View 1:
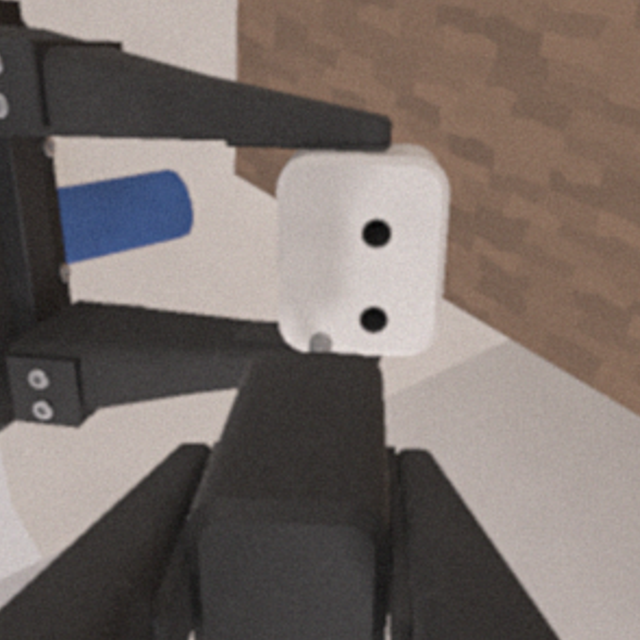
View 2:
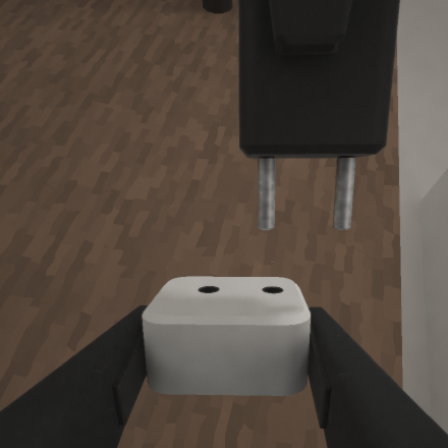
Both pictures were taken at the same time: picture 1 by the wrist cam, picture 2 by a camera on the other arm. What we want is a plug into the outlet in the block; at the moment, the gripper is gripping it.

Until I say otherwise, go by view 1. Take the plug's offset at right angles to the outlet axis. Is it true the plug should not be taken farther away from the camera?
Yes
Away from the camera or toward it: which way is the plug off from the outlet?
away
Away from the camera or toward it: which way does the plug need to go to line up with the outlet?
toward
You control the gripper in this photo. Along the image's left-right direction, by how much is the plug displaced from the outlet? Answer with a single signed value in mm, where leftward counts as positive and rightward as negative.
+9 mm
